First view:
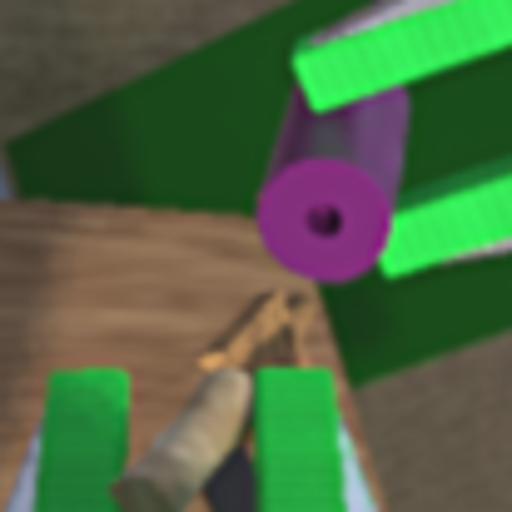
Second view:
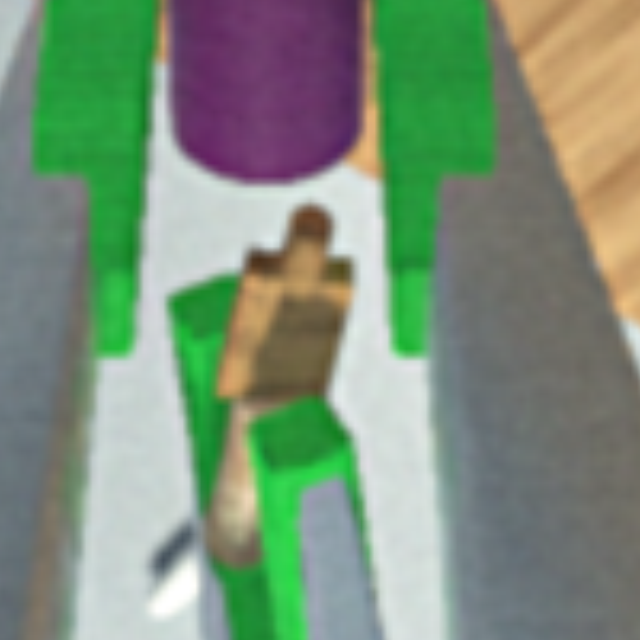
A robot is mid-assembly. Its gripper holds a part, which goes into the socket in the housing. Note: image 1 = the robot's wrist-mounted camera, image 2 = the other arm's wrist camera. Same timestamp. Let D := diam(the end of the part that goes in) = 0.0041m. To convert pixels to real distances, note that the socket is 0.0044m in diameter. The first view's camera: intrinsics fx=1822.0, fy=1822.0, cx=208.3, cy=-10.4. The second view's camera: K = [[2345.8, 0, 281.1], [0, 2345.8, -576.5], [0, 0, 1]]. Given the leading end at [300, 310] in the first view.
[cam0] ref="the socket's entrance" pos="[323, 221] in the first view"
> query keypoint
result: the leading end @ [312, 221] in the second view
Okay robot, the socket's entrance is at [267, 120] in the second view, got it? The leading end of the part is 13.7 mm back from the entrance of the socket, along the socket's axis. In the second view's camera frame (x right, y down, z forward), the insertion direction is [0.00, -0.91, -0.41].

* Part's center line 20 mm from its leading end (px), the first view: [241, 384]
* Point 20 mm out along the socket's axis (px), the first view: [305, 300]
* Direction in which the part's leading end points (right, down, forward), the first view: [0.35, -0.23, 0.91]
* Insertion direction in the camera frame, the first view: [0.16, -0.31, 0.94]
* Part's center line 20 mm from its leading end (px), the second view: [278, 362]
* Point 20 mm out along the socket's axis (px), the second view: [267, 302]
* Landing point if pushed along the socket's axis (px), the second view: [313, 96]
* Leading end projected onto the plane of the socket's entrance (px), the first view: [313, 256]
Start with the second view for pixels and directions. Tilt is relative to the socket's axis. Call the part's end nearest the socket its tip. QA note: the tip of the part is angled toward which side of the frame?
Right
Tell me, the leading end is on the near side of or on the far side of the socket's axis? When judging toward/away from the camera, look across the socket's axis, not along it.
Far side
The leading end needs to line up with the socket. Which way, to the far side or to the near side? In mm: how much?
Near side, 3.0 mm
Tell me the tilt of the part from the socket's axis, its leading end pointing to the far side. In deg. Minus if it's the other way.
-9
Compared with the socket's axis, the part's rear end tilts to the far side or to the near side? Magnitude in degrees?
Far side, 9 degrees
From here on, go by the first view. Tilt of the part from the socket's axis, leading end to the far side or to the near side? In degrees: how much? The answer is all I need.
Far side, 2 degrees
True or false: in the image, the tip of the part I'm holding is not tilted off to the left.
True
